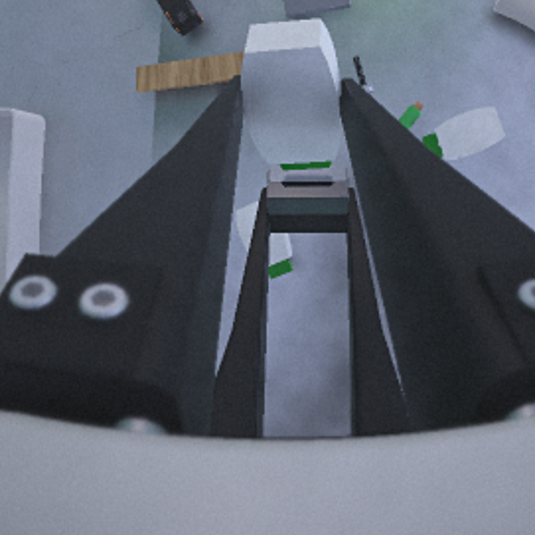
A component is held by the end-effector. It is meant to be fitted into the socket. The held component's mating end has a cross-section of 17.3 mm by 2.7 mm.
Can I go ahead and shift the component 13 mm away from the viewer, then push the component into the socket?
No. Swing the component's rear end 6 deg to the right and 3 deg toward the viewer, pivoting on its tip. Then make that move, and push it straight in.
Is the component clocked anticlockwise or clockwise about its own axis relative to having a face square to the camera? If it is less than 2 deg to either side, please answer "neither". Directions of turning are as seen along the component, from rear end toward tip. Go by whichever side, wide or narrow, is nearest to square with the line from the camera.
clockwise
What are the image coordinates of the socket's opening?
(307, 180)
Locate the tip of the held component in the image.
(306, 166)
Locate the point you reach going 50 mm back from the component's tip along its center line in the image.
(284, 43)
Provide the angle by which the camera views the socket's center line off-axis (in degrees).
39 deg
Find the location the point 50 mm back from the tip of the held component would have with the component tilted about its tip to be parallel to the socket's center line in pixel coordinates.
(302, 47)
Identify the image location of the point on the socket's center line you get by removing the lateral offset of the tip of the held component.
(306, 138)
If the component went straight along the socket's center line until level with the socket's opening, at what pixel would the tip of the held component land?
(307, 208)
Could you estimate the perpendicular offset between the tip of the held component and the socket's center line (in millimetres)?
13 mm
